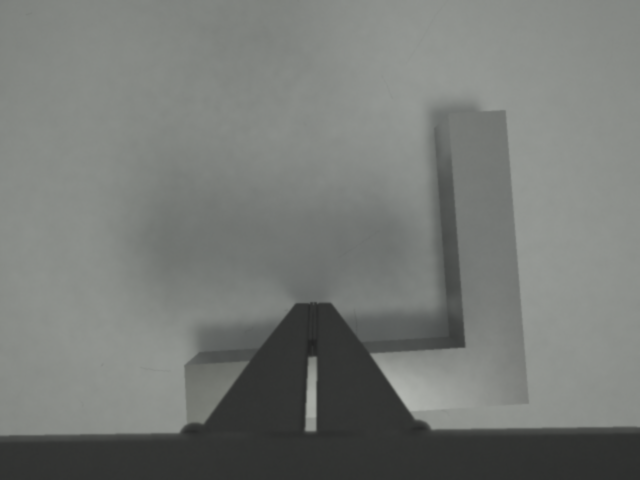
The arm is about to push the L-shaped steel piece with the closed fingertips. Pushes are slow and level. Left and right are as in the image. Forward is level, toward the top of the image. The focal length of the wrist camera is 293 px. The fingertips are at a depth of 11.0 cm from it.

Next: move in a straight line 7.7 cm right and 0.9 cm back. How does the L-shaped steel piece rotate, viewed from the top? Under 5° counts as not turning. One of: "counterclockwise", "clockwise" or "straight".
straight

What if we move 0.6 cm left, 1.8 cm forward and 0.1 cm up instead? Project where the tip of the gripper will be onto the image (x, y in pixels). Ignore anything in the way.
[297, 262]

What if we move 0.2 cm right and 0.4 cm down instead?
[318, 306]

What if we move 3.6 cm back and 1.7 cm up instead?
[312, 435]
